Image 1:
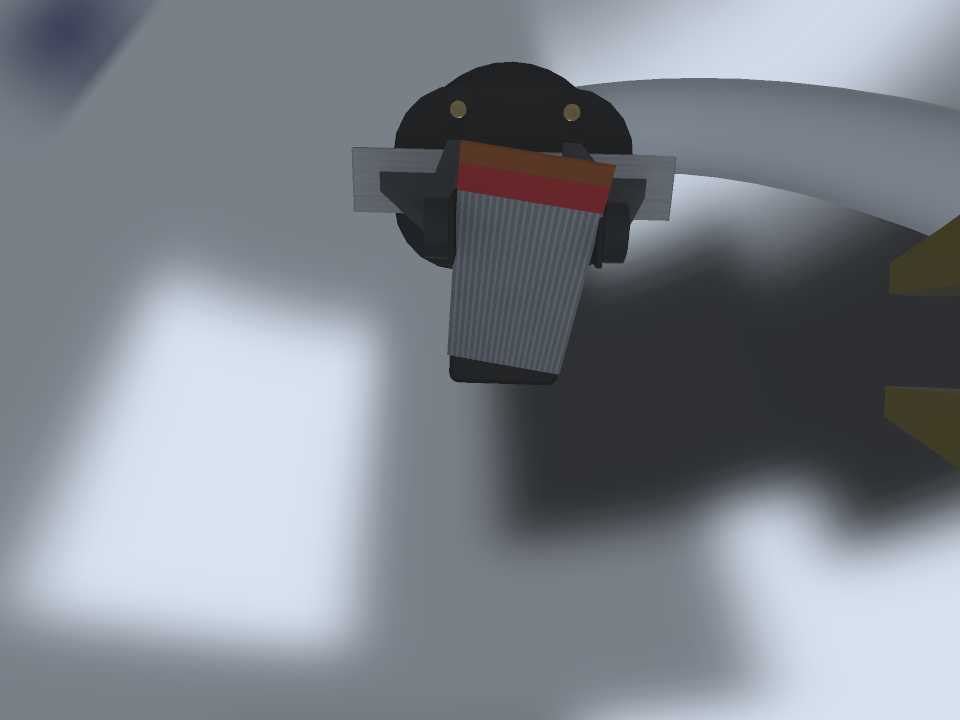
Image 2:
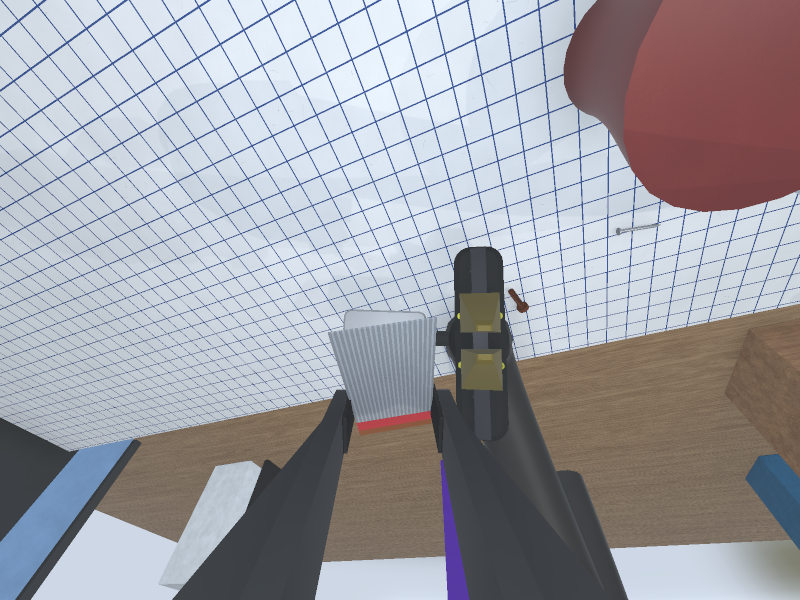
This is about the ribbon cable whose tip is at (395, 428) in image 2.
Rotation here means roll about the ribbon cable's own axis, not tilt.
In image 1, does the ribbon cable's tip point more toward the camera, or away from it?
Toward
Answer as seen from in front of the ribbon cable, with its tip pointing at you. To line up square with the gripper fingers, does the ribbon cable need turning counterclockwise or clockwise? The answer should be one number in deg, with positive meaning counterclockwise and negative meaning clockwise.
8
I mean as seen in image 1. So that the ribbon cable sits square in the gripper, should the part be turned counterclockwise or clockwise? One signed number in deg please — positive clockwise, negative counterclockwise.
-8
